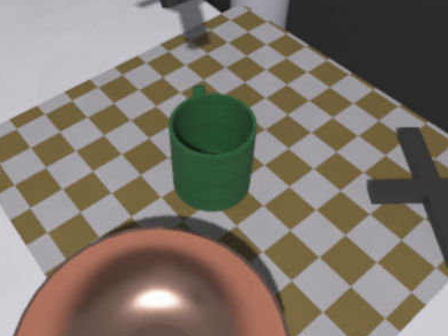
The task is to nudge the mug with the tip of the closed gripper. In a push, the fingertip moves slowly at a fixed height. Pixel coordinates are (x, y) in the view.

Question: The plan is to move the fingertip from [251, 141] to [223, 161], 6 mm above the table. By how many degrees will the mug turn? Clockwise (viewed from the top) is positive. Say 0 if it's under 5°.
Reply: 0
